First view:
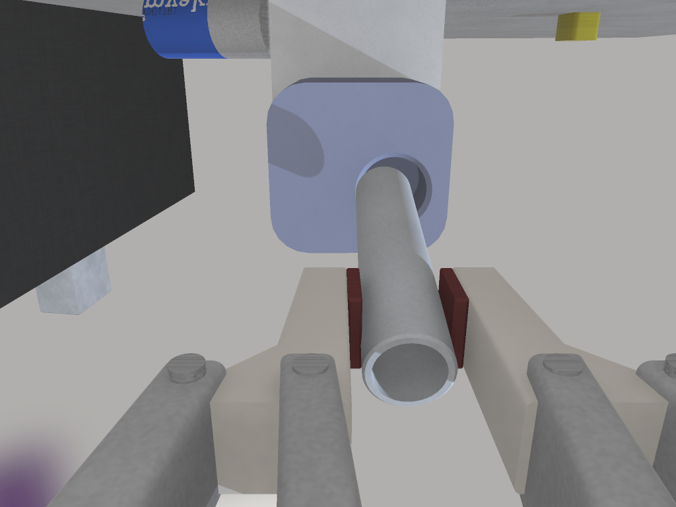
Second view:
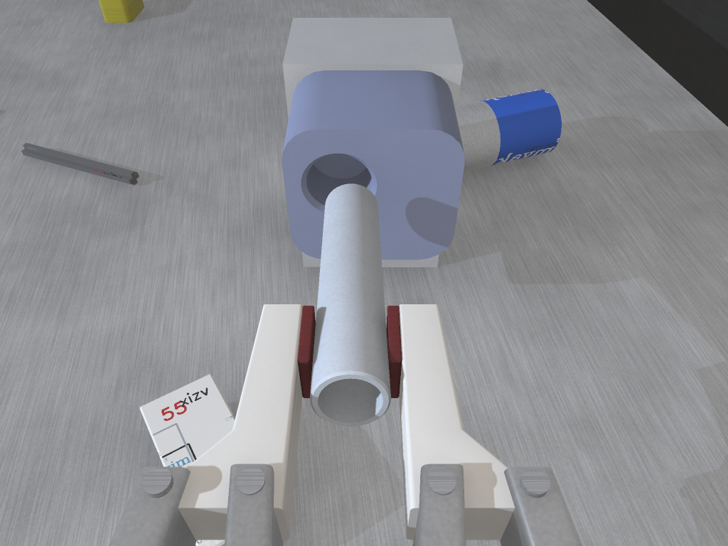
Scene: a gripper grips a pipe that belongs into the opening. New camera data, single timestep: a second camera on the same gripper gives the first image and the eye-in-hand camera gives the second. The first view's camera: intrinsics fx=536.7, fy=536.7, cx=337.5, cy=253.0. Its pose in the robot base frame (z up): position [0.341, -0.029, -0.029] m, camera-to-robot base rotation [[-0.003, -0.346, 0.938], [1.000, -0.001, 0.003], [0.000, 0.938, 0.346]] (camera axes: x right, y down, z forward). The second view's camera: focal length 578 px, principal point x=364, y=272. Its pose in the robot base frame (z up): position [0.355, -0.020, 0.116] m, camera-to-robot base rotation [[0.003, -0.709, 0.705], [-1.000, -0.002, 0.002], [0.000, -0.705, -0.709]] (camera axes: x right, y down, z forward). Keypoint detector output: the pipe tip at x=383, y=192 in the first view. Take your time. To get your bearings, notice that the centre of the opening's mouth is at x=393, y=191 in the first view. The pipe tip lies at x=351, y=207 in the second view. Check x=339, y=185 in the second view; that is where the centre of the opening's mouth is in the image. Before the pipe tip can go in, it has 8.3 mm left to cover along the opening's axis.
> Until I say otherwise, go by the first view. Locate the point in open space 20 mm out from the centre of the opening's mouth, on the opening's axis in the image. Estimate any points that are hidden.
x=401, y=209
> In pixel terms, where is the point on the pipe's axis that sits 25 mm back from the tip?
x=389, y=232
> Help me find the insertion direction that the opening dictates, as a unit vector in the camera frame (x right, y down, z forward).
[0.00, -0.35, 0.94]
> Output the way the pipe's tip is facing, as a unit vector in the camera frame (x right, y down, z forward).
[0.02, -0.49, 0.87]
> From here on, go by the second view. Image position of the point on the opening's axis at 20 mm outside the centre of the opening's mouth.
x=336, y=228
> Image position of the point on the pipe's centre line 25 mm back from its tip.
x=351, y=254
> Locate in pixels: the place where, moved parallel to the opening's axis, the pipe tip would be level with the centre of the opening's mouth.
x=351, y=190
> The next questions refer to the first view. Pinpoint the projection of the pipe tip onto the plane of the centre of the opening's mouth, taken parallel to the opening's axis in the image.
x=380, y=185
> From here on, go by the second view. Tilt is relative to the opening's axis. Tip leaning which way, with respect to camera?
Away from the camera.
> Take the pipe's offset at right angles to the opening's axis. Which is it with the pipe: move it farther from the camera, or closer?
Move it closer to the camera, 1 mm.
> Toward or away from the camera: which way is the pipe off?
Away from the camera
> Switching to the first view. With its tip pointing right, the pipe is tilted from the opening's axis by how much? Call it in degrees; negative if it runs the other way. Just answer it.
1
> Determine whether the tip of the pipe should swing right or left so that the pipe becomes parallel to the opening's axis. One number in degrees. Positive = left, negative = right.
1
